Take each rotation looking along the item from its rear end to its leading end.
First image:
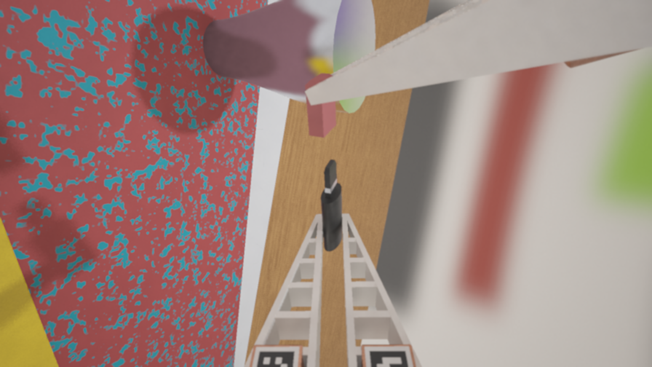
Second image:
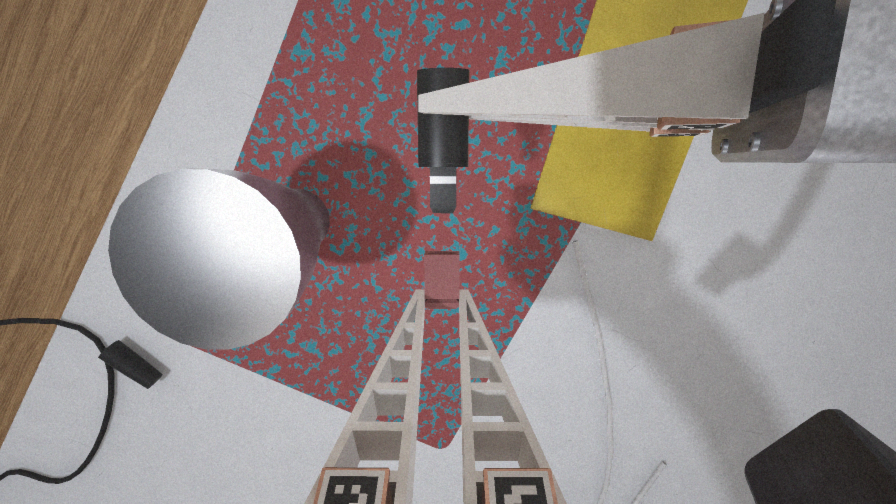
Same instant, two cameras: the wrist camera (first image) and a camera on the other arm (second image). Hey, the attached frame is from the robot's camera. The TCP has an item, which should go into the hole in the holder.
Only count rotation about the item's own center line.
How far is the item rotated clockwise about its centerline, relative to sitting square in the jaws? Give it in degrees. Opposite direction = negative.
-19

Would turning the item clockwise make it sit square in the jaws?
Yes
